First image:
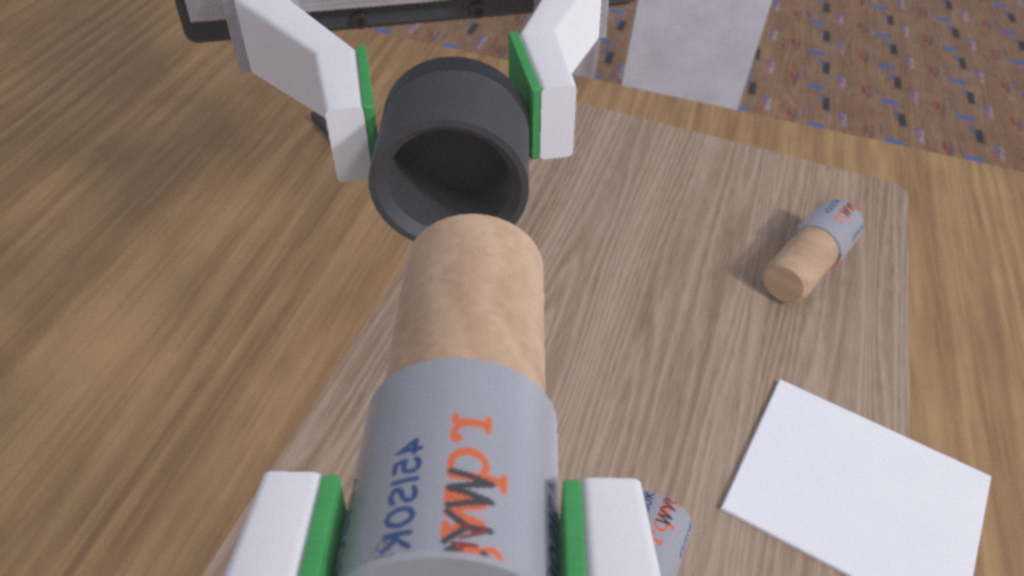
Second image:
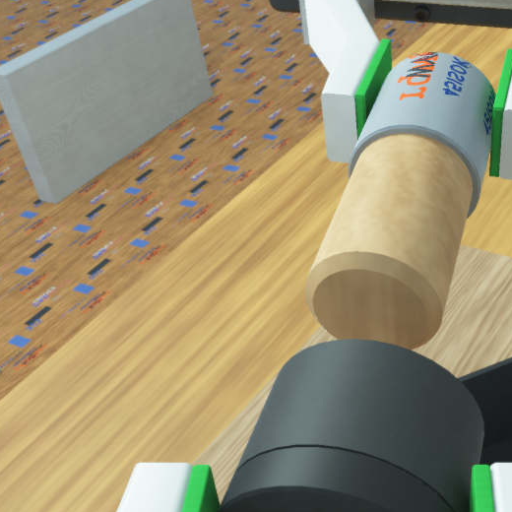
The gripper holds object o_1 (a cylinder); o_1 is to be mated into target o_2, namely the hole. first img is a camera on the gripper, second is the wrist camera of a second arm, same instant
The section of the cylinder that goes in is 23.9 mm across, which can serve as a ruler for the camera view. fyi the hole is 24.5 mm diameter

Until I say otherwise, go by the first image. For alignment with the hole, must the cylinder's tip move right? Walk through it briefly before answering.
Tip at [475, 262], hole at [448, 189]
Gap along the axis ≈ 21.5 mm
Pushed straight in, it lands at [480, 189]
Its miss has a component of 31.7 px right
Scale that way ≈ 5.14 px/mm
Offset = 31.7 / 5.14 = 6.2 mm
Answer: No

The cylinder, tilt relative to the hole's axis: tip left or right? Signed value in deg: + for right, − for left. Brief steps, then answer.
Tip at [475, 262]
50 mm back along its center line: [455, 502]
If it were straight, that would be at [458, 514]
The difference has a component of 3.9 px left
At about 7.62 px/mm, that's 3.9 / 7.62 = 0.5 mm
Its tail end leans asin(0.5 / 50) = 1° that way, so its tip points right
Answer: 1

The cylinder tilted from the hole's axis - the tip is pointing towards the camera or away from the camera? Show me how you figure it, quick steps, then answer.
If it were straight, the cylinder would be seen about 42° from end-on
It's seen about 39° from end-on
Its tail end leans 42 - 39 = 3° towards the camera, so its tip points away from the camera
Answer: Away
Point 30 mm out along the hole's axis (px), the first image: [436, 295]
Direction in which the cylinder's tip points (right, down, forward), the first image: [0.02, -0.65, 0.76]
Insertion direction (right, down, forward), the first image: [0.01, -0.69, 0.73]
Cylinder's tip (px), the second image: [370, 313]
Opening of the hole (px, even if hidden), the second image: [377, 417]
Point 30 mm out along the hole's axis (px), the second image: [416, 285]
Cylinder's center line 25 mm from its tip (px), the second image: [401, 219]
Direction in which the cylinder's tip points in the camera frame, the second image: [-0.20, 0.66, -0.72]
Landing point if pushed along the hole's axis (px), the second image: [335, 411]

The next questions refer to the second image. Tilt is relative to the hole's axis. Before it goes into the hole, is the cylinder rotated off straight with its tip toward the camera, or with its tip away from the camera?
It's rotated with its tip away from the camera.

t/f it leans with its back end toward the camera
true
